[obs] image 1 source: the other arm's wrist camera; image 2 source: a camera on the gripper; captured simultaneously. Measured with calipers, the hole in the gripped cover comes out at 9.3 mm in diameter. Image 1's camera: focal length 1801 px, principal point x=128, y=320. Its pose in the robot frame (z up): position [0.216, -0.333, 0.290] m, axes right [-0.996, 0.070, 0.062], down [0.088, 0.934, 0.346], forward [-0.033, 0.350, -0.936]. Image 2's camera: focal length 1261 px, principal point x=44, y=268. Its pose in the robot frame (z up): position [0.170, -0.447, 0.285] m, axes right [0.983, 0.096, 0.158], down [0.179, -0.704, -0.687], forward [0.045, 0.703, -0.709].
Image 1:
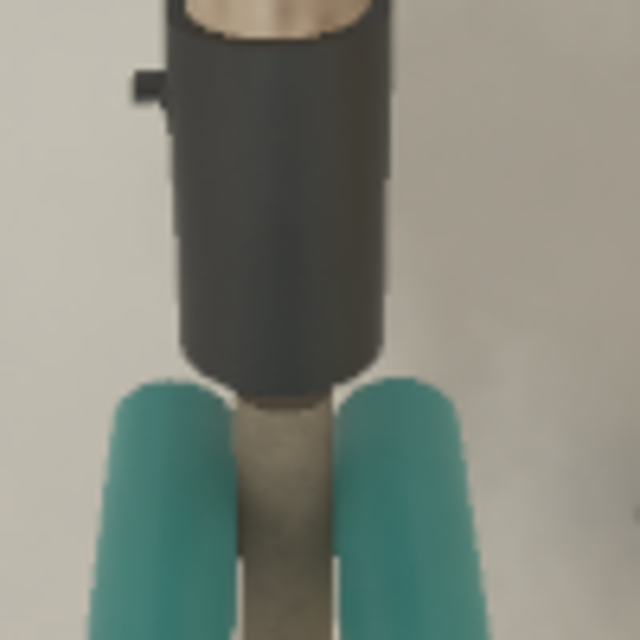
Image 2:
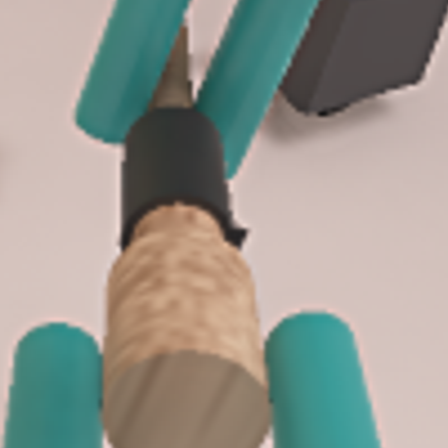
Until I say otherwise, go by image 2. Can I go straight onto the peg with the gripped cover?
Yes. It's lined up and straight, so slide it straight on.
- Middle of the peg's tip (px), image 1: x=283, y=383
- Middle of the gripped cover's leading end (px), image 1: x=281, y=340
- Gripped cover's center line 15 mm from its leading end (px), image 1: x=279, y=183
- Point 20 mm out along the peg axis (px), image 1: x=281, y=178
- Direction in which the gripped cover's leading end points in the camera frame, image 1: [0.06, 0.84, 0.54]
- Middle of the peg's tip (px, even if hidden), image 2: x=171, y=137
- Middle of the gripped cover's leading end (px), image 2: x=172, y=150
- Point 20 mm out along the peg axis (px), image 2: x=174, y=194
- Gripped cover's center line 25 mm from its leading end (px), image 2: x=176, y=225
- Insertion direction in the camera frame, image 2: [0.06, -0.54, 0.84]
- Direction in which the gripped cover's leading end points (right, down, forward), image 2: [0.06, -0.54, 0.84]
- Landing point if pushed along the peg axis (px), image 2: x=171, y=138
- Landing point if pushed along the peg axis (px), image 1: x=281, y=382

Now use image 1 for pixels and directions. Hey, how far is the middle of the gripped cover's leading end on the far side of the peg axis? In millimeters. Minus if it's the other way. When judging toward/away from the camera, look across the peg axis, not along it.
0.1
